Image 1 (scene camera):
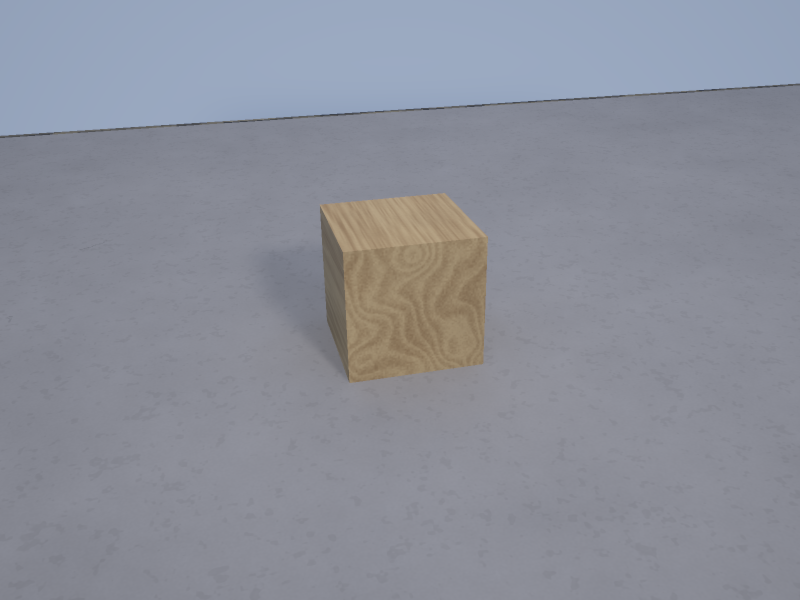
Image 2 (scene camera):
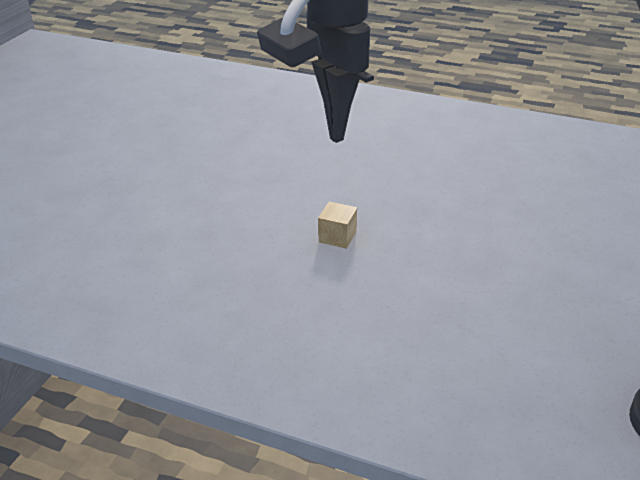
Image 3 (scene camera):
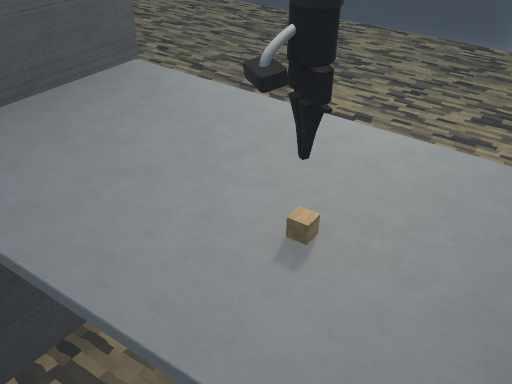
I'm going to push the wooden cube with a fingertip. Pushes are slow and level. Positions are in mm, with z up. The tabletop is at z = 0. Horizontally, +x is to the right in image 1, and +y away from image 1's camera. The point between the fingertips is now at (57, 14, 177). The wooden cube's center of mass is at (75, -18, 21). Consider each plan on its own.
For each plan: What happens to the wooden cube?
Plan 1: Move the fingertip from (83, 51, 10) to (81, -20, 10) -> It slides, and turns clockwise by about 35° (seen from above).
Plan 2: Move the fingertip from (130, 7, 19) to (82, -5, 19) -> It slides, and turns counterclockwise by about 25° (seen from above).
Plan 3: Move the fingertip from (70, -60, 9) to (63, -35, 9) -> It slides, and turns clockwise by about 25° (seen from above).
